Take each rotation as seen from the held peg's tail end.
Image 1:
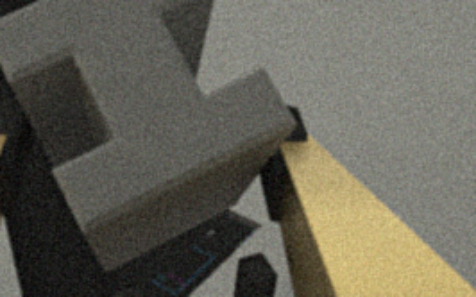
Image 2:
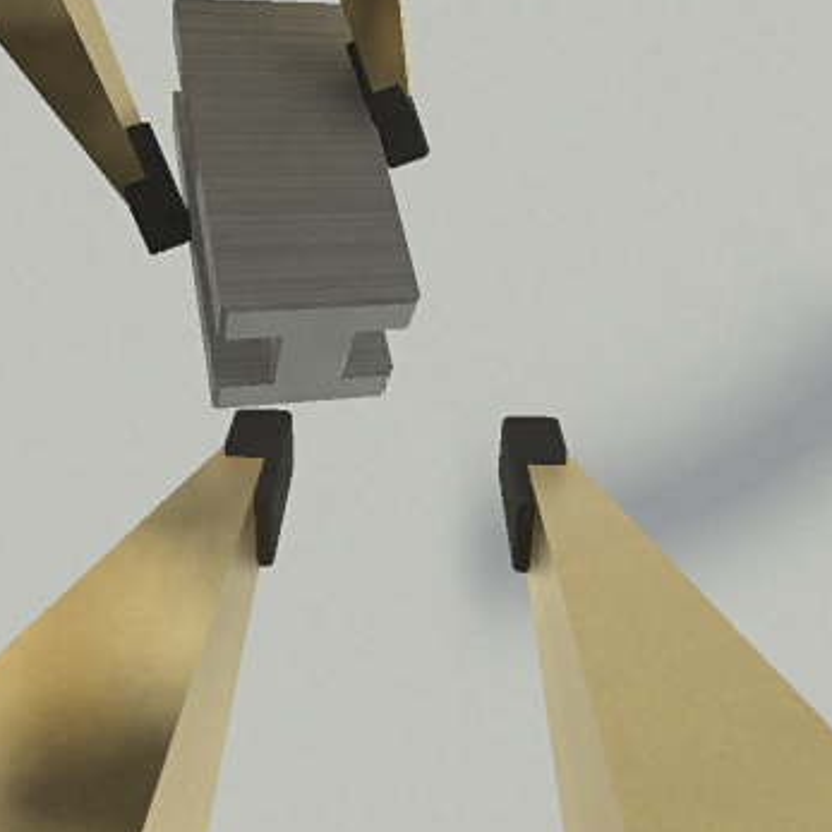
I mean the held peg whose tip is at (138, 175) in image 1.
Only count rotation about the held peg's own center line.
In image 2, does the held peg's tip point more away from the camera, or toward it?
Toward

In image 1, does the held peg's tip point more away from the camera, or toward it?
Away

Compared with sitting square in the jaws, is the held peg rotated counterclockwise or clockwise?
Counterclockwise
